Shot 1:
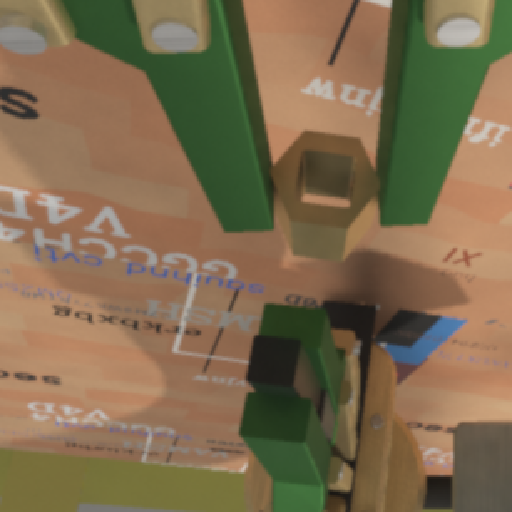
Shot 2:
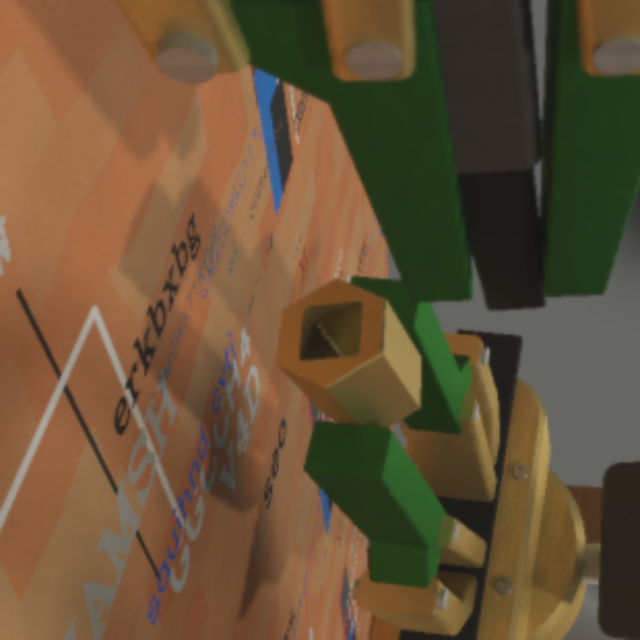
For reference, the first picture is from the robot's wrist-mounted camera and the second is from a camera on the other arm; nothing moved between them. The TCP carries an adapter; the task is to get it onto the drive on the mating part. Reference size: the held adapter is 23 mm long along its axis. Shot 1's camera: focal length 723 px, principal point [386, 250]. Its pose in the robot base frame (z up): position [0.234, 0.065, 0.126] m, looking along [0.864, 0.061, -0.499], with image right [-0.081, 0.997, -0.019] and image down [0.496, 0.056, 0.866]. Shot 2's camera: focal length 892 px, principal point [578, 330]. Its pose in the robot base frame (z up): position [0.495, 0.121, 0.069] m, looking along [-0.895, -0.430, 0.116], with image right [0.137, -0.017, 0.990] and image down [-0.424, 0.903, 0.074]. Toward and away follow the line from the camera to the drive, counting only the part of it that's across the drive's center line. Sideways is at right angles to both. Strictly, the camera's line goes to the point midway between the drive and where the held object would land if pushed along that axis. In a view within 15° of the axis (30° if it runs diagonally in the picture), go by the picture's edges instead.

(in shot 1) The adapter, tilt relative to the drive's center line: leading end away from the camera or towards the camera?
Away
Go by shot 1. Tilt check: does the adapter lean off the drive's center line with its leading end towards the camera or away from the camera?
Away
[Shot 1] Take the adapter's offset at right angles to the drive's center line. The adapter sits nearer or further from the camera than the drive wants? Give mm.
Further, 23.8 mm.
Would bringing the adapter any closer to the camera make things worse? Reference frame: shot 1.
No
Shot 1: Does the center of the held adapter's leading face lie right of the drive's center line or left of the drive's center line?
Right
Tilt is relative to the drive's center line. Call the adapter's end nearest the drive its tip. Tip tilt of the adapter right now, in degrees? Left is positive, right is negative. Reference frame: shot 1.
+4°
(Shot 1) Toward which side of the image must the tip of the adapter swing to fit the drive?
Right
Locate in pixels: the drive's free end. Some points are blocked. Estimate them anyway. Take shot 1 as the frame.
[273, 360]
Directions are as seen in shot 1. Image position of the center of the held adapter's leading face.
[323, 219]
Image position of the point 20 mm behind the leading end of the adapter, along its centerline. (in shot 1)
[325, 183]
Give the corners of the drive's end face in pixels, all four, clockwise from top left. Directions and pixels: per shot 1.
[253, 334], [301, 339], [293, 387], [244, 381]
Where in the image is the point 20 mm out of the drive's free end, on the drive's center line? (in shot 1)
[255, 332]
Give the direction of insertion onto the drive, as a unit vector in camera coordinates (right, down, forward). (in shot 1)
[0.01, 0.37, 0.93]
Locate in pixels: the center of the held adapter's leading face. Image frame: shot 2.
[331, 330]
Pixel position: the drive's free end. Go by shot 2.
[515, 282]
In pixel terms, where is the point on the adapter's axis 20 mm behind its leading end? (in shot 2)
[369, 381]
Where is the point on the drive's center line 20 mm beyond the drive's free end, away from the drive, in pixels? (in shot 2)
[523, 326]
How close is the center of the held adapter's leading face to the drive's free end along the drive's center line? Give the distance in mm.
1.9 mm
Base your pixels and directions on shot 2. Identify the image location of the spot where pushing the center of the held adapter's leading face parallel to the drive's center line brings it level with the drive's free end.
[327, 326]
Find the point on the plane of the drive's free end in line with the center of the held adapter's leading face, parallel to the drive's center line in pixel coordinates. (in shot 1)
[324, 222]
